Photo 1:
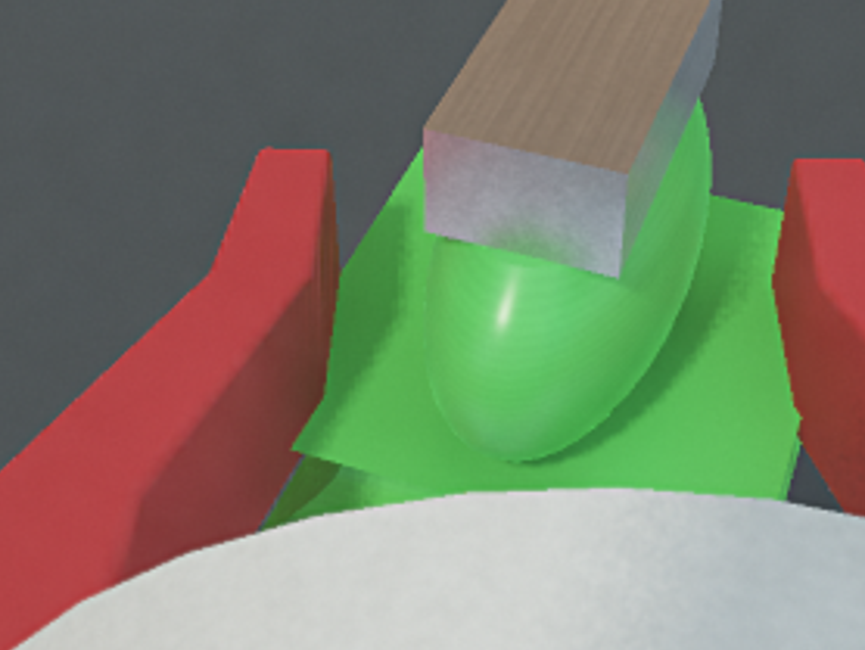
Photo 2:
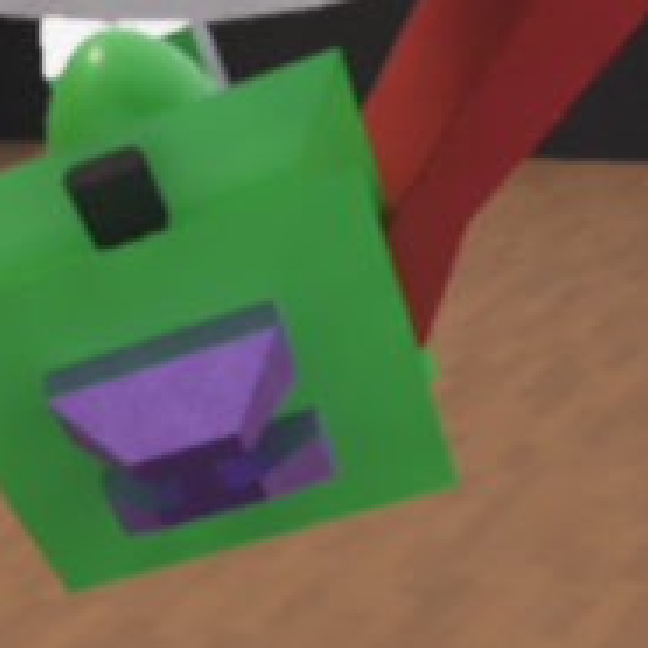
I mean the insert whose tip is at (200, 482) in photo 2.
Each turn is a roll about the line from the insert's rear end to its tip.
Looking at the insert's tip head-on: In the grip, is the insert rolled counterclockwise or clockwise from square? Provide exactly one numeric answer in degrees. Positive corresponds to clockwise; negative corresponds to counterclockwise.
-18.8
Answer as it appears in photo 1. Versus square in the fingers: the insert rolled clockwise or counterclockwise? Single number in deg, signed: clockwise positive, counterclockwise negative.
18.8
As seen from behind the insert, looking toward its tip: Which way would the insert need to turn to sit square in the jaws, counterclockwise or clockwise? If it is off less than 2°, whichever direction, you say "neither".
counterclockwise
